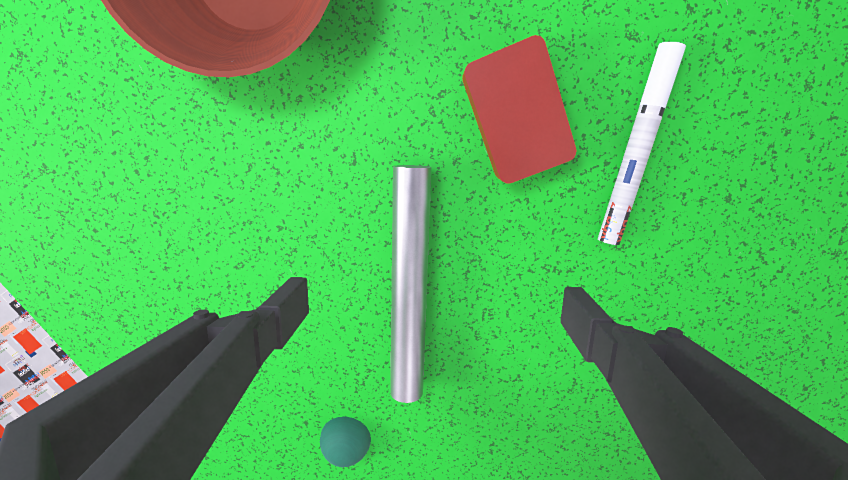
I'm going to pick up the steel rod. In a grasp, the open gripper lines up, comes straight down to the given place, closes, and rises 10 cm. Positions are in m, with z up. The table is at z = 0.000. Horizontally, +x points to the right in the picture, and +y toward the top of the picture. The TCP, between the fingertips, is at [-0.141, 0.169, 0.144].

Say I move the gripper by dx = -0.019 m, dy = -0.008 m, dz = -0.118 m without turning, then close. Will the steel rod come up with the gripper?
No
